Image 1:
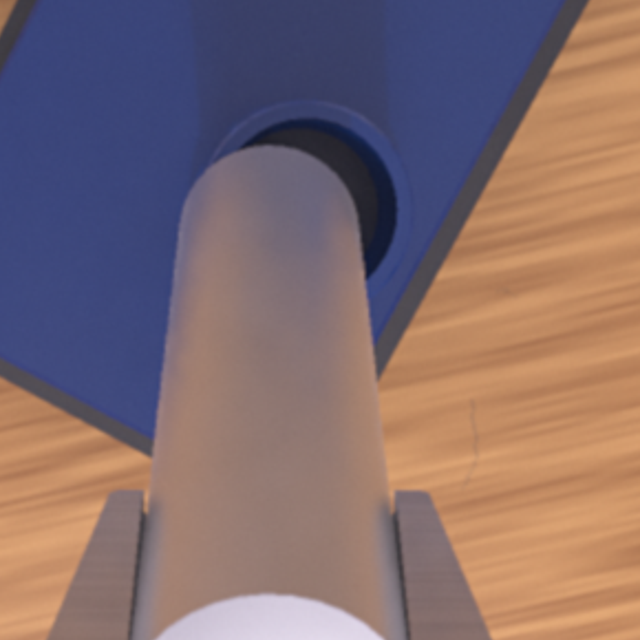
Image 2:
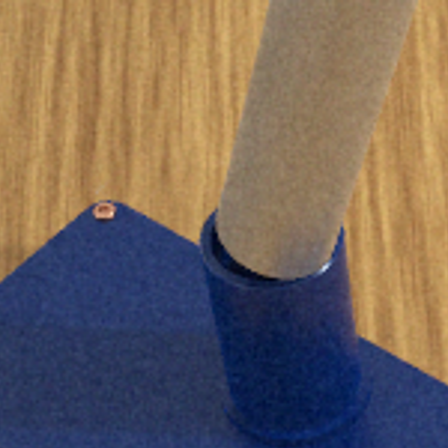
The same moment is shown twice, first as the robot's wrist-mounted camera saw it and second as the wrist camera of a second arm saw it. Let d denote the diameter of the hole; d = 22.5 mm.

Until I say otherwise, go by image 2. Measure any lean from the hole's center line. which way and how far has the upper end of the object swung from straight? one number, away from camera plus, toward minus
-6.7°

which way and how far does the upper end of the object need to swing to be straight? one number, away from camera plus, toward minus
+6.7°

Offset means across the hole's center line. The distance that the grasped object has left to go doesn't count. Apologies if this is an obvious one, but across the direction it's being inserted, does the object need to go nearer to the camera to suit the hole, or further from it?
further

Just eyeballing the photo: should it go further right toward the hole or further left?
It should go further left.

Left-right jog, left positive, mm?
0.9 mm

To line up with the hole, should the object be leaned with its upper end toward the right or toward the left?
Its upper end should be leaned toward the left.
